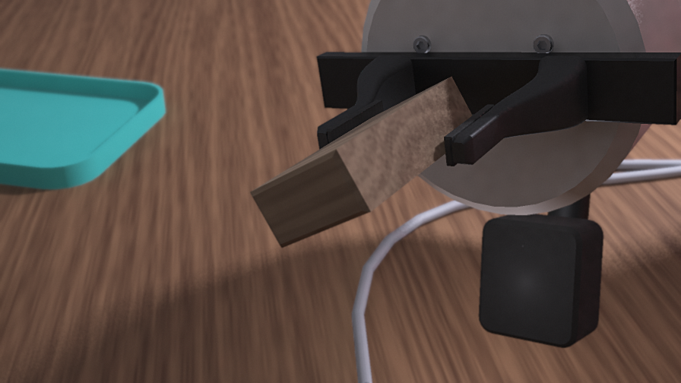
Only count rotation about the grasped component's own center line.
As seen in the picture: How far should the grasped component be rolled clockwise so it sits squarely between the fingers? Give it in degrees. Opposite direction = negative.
25
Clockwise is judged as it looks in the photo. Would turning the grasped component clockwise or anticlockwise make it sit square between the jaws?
Clockwise
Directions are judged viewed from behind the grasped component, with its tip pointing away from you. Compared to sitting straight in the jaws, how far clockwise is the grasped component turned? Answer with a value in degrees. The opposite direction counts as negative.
25
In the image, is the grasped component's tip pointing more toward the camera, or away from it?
Toward
